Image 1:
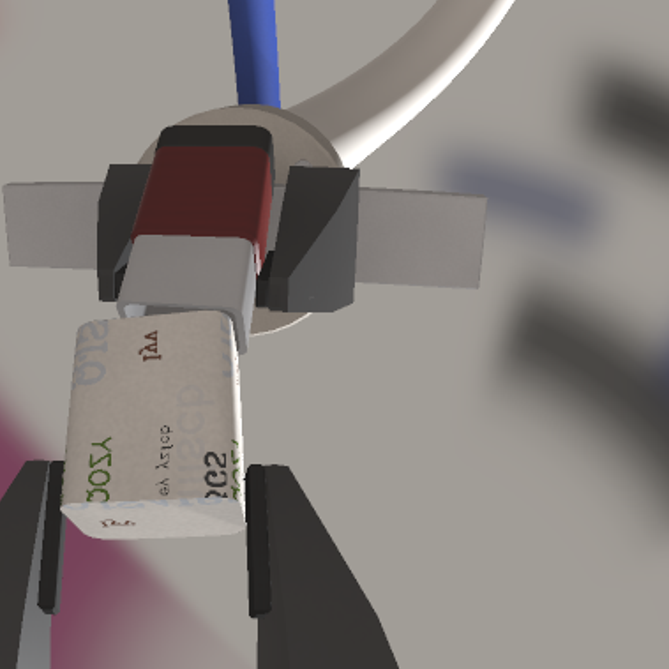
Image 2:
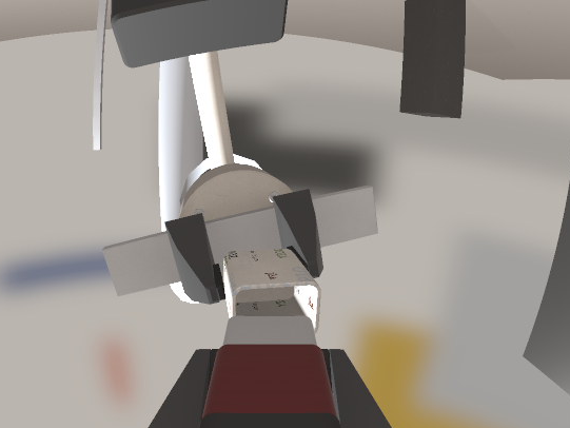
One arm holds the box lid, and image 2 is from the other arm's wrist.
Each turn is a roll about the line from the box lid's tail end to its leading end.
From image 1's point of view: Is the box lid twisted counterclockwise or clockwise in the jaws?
counterclockwise

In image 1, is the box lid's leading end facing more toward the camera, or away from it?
away
